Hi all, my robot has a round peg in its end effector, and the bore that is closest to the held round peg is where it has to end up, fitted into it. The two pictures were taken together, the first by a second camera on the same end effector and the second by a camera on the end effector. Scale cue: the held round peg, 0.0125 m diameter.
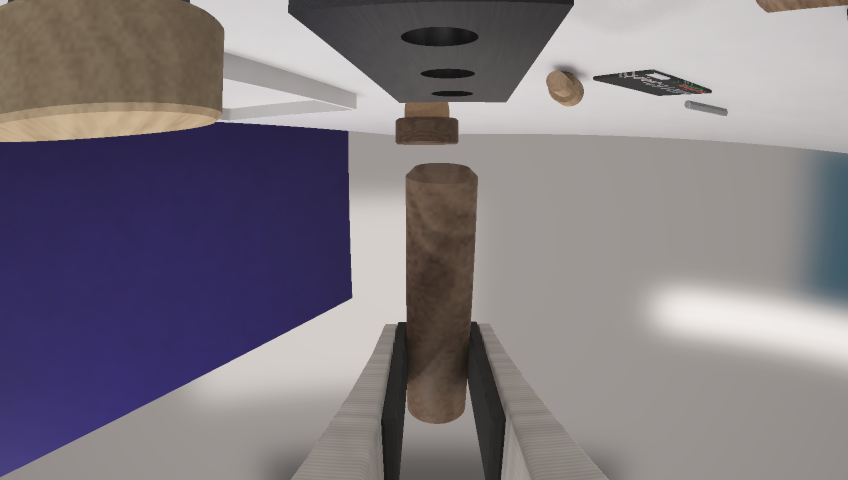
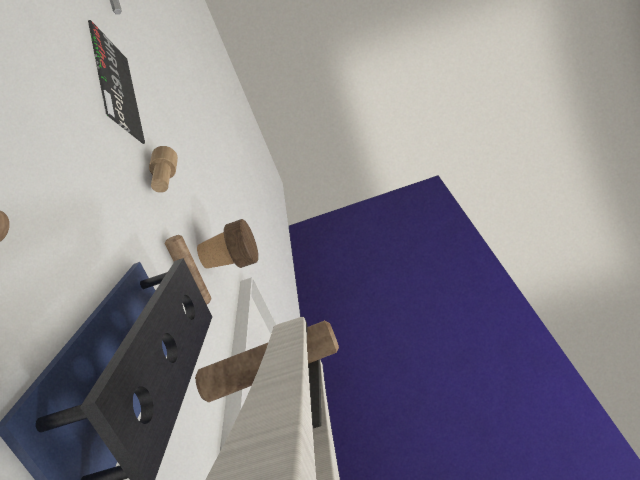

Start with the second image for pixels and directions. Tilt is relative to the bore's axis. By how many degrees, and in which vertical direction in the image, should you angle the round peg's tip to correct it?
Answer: 4° up
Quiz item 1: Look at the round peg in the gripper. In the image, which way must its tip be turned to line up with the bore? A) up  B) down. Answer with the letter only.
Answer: A
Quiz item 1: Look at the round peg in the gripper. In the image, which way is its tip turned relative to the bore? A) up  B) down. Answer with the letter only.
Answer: B
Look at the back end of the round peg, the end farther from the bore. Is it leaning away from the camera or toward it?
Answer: Away
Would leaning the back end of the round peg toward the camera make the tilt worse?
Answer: No
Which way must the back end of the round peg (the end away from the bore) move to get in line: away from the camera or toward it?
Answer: Toward it
